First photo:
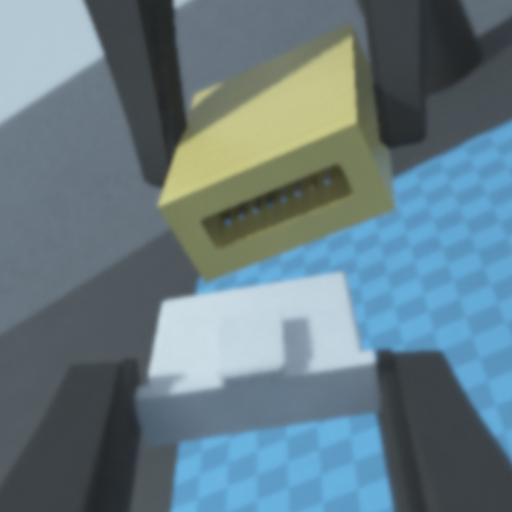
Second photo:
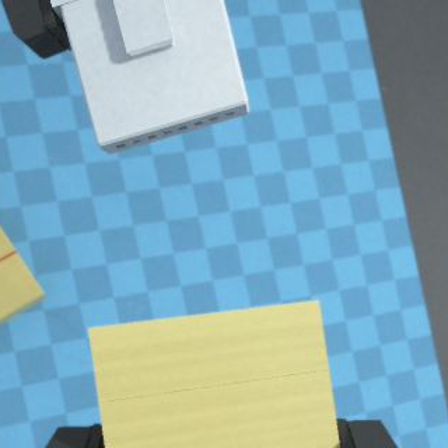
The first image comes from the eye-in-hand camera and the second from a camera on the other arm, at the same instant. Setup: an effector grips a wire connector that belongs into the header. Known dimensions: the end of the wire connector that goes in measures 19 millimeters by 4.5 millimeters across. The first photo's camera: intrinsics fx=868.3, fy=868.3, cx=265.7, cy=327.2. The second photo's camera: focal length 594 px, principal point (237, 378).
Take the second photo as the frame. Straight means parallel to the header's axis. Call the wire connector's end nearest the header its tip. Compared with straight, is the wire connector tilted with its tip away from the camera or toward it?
It's tilted with its tip away from the camera.
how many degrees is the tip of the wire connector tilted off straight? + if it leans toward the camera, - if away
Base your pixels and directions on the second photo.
-6°
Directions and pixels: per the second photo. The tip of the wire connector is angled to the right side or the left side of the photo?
It is angled to the right side.
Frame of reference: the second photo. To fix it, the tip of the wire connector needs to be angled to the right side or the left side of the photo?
It needs to be angled to the left side.
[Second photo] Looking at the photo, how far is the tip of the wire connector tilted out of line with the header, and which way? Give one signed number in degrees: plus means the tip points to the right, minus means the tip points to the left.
6°
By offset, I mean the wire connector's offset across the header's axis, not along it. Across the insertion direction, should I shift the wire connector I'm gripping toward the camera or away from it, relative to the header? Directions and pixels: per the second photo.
I should shift it away from the camera.
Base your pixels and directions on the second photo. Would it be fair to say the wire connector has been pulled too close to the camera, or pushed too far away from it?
pulled
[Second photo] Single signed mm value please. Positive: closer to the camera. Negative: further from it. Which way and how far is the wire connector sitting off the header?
1.8
